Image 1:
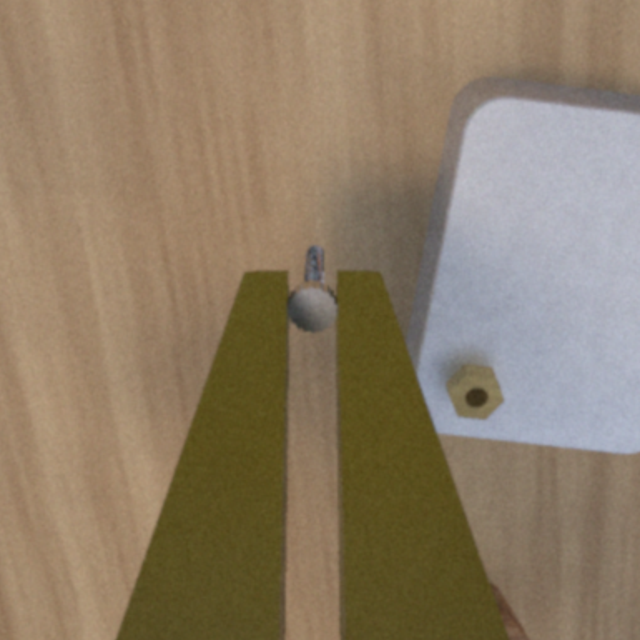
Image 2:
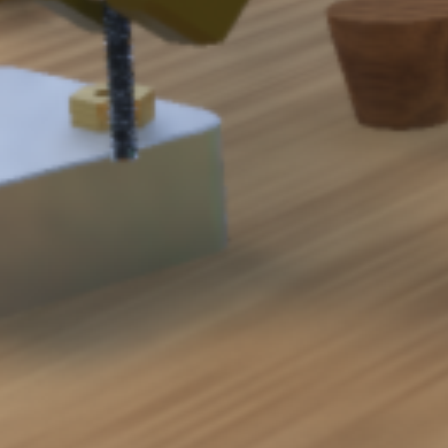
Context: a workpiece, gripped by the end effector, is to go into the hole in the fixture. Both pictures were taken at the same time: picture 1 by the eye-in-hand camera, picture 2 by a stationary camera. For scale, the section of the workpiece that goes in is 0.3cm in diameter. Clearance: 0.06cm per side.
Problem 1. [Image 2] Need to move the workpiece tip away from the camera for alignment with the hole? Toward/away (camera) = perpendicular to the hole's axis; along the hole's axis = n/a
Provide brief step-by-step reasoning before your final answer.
Image 2: tip at (124, 159), hole at (111, 92)
Image 1: tip at (315, 252), hole at (476, 397)
Let g be the gap along the axis, d the offset away from image 2's camera, and s the offset to the right in image 2
s ≈ 1.0 mm
In image 2 it looks -7.1 mm out along the axis: 0.97 g + 0.24 d = -7.1
In image 1 it looks -29.3 mm out along the axis: 0.56 g + 0.75 d + 0.35 s = -29.3
Solving: g = 3.0 mm, d = -41.8 mm
=> Yes
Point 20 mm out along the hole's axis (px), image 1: (497, 466)
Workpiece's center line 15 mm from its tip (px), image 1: (313, 292)
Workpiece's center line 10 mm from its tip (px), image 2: (119, 67)
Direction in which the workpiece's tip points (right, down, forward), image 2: [0.08, 0.99, 0.13]
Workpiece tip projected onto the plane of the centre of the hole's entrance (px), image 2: (126, 184)
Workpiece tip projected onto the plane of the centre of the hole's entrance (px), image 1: (315, 246)
